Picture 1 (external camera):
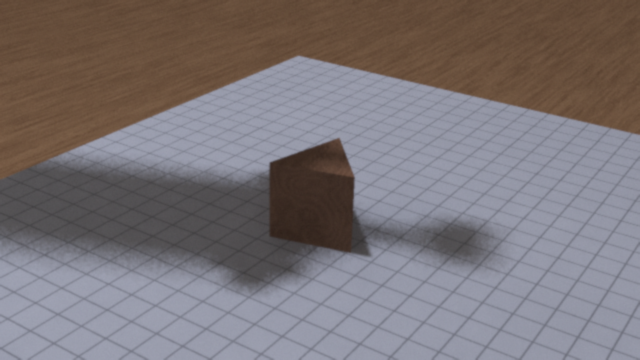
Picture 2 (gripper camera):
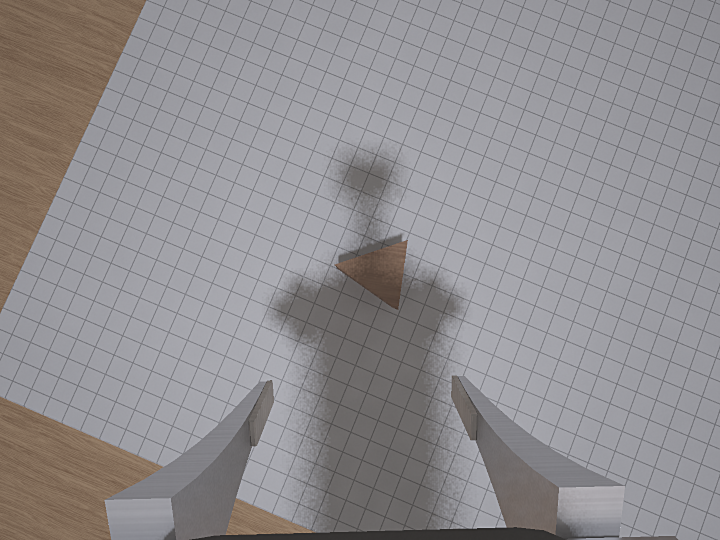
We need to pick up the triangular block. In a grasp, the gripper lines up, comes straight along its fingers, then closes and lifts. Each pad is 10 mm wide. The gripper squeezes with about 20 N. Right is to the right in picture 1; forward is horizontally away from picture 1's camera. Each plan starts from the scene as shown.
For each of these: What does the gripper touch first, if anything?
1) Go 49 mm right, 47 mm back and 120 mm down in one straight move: The triangular block
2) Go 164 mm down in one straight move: The table
